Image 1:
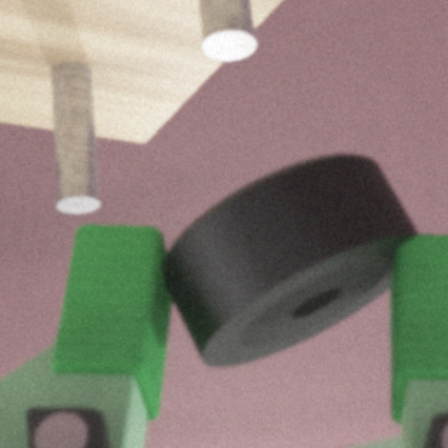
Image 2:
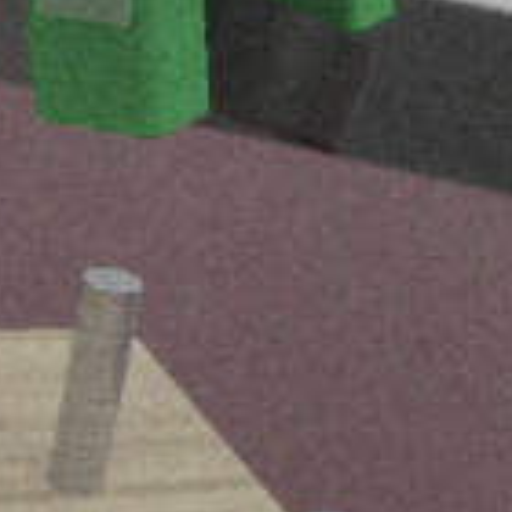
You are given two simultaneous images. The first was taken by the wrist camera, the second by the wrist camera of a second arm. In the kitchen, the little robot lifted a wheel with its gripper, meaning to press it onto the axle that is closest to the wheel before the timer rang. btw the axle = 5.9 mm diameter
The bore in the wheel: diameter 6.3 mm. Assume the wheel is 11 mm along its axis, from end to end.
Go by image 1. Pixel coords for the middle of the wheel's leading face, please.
x=271, y=219

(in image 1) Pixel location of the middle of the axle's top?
x=229, y=46

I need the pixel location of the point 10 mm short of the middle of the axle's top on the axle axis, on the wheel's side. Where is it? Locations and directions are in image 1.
x=238, y=125

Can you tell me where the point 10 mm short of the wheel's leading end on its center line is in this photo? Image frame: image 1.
x=312, y=296

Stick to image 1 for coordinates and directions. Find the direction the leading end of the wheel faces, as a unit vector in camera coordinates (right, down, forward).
[-0.49, -0.83, 0.26]

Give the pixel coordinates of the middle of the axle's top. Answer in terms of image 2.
x=113, y=280

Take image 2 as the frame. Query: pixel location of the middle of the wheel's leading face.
x=207, y=107

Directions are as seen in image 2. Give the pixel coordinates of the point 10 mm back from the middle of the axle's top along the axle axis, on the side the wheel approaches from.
x=132, y=185

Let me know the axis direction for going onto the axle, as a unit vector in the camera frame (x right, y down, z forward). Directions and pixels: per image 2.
[-0.20, 0.95, 0.23]

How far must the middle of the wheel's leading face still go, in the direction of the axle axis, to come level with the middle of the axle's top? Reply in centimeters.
1.9 cm

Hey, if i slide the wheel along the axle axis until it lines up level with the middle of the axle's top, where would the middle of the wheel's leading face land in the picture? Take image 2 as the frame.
x=169, y=294

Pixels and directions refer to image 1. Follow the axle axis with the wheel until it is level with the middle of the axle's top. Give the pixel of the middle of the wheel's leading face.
x=252, y=67

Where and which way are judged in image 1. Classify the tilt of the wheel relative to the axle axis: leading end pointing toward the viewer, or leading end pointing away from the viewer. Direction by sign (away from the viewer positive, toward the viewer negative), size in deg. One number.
-1

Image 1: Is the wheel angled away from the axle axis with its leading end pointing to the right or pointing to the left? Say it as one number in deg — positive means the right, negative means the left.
-20

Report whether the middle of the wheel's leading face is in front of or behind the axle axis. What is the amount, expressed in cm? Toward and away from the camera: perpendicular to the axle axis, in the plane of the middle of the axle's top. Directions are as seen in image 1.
Behind, 0.5 cm

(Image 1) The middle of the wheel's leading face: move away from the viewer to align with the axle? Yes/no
No

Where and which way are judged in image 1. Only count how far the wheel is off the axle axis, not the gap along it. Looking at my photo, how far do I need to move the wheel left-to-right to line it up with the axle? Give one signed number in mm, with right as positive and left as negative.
-2 mm

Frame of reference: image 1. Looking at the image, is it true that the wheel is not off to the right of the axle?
No

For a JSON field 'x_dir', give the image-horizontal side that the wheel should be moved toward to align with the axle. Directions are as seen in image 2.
left

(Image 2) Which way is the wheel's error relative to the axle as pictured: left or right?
Right
